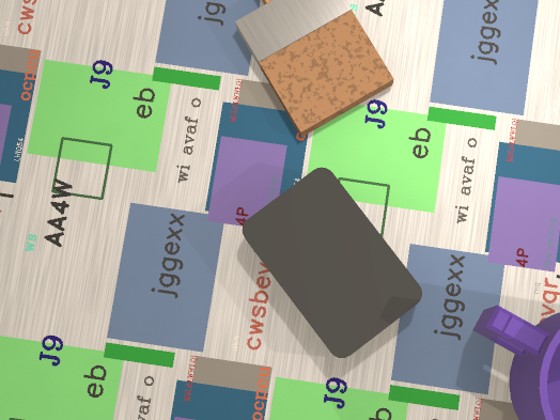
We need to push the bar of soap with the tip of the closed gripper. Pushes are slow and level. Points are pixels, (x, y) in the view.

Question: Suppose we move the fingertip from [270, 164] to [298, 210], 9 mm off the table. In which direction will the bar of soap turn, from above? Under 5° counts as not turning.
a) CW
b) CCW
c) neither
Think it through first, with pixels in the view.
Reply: In the view, it goes mostly down.
The center of mass is at [331, 264].
The push's line passes through the center of mass.
Pushing down, through the center of mass, slides it with almost no turn.
Answer: c
